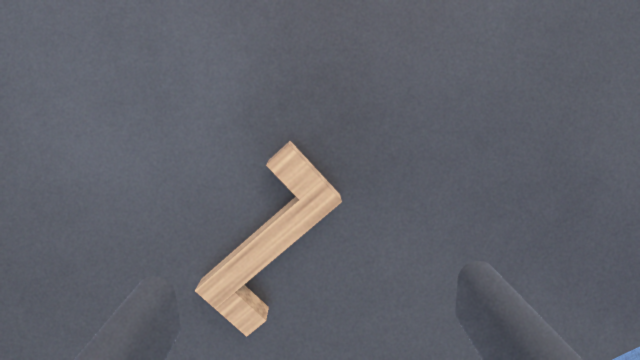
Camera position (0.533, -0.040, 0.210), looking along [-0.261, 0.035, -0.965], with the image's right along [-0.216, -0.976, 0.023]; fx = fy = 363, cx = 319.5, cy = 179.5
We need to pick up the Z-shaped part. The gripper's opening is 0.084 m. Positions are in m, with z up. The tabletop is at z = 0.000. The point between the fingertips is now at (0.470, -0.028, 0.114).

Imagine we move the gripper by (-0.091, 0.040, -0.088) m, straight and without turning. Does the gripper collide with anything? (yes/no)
no

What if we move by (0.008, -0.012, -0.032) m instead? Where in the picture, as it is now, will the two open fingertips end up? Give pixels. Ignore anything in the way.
(232, 232) and (452, 222)

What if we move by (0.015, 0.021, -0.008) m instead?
(107, 265) and (374, 253)

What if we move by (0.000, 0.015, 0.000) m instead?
(130, 317) and (406, 304)

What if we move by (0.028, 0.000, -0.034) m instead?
(187, 188) and (411, 178)

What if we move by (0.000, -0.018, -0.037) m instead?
(254, 243) and (464, 233)

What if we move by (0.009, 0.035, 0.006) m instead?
(39, 318) and (337, 303)

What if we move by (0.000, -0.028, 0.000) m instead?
(270, 288) and (548, 275)
